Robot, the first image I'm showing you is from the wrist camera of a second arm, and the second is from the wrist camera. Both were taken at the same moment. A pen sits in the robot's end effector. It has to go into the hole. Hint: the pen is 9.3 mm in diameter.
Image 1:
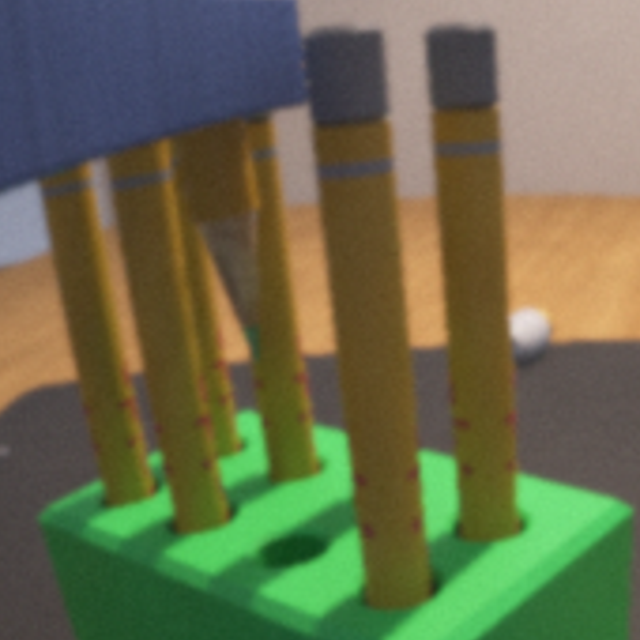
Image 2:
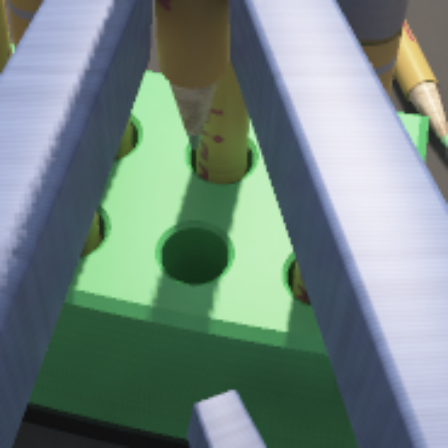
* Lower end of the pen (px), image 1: (257, 360)
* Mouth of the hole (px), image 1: (289, 546)
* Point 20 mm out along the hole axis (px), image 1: (270, 425)
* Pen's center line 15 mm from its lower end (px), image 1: (234, 259)
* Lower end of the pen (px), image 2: (194, 148)
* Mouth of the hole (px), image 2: (194, 252)
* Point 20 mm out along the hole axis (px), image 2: (195, 185)
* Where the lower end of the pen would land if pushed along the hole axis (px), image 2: (193, 254)
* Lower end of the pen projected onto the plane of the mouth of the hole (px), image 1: (287, 547)
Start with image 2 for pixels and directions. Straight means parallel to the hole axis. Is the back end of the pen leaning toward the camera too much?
Yes
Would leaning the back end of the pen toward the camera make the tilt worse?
Yes
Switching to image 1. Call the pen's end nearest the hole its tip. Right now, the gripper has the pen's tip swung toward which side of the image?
Right
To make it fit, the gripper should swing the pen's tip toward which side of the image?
Left
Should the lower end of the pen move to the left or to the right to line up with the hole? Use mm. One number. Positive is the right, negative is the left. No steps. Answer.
0.4
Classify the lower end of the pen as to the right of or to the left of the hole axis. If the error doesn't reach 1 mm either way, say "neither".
neither
